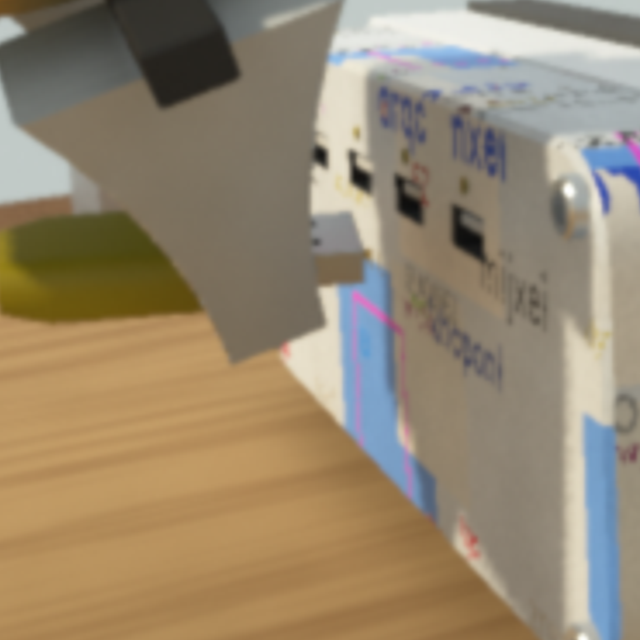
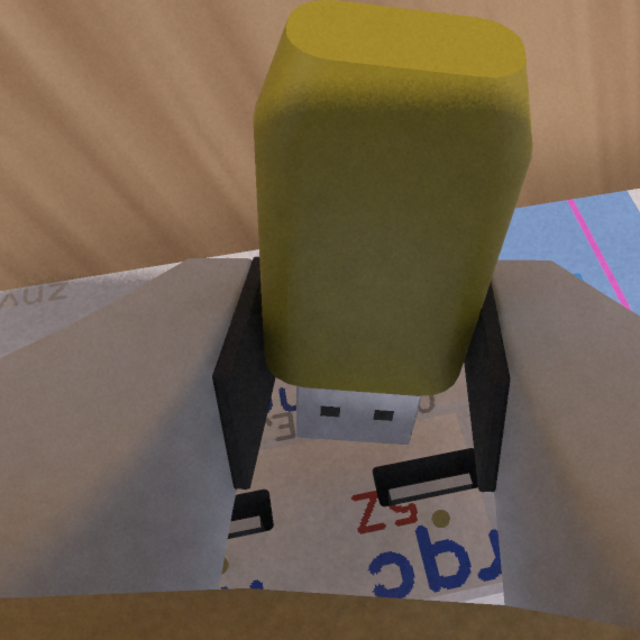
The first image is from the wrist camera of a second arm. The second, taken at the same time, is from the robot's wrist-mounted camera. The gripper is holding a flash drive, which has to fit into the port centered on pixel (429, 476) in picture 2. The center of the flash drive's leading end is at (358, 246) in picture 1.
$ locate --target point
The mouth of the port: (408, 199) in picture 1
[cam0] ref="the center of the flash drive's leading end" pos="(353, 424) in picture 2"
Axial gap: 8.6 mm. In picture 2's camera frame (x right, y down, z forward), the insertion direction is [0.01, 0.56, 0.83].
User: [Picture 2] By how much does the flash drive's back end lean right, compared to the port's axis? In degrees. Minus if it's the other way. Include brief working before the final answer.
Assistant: Tip at (353, 424)
30 mm back along its center line: (383, 209)
If it were straight, that would be at (334, 216)
The difference has a component of 49.0 px right
At about 13.76 px/mm, that's 49.0 / 13.76 = 3.6 mm
Its back end leans asin(3.6 / 30) = 7° that way, so its tip points left
Answer: 7

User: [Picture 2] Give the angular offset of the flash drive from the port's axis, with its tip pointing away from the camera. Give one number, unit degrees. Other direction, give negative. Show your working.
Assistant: If it were straight, the flash drive would be seen about 30° from end-on
It's seen about 32° from end-on
Its back end leans 32 - 30 = 2° away from the camera, so its tip points toward the camera
Answer: -2

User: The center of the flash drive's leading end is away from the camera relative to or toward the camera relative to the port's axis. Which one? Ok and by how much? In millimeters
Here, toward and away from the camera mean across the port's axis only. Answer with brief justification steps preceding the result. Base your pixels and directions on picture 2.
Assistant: Picture 2: tip at (353, 424), port at (429, 476)
Picture 1: tip at (358, 246), port at (408, 199)
Let g be the gap along the axis, d the offset away from picture 2's camera, and s the offset to the right in picture 2
s ≈ -8.4 mm
In picture 2 it looks 4.7 mm out along the axis: 0.44 g + 0.89 d + 0.1 s = 4.7
In picture 1 it looks 6.5 mm out along the axis: 0.97 g + 0.1 d + 0.24 s = 6.5
Solving: g = 8.6 mm, d = 2.0 mm
Answer: away, 2.0 mm

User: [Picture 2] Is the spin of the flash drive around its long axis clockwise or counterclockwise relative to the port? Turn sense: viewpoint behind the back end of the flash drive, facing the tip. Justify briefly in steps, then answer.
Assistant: Across its tip, its midline runs from (297, 420) to (409, 428)
Matched to the port, that would run from (297, 431) to (407, 417)
So it's rolled about 13° clockwise
Answer: clockwise
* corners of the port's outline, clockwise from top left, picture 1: (394, 172), (422, 186), (423, 228), (396, 211)
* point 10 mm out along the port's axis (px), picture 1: (330, 206)
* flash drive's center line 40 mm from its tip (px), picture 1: (23, 271)
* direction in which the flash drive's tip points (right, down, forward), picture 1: [1.00, -0.07, 0.06]
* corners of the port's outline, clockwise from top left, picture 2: (371, 467), (475, 446), (488, 485), (380, 507)
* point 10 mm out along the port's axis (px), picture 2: (433, 434)
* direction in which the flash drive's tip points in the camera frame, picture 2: [-0.11, 0.58, 0.81]
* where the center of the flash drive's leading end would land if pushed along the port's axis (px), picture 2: (357, 460)
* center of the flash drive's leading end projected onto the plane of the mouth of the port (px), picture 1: (427, 240)

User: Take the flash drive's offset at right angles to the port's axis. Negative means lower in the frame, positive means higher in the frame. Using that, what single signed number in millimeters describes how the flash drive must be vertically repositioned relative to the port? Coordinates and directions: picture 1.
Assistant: +5.2 mm

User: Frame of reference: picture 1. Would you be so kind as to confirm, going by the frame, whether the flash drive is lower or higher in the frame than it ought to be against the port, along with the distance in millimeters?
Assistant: Lower, 5.2 mm

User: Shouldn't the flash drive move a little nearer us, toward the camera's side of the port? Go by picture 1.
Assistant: No

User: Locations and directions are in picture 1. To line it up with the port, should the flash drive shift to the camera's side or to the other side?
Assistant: the other side
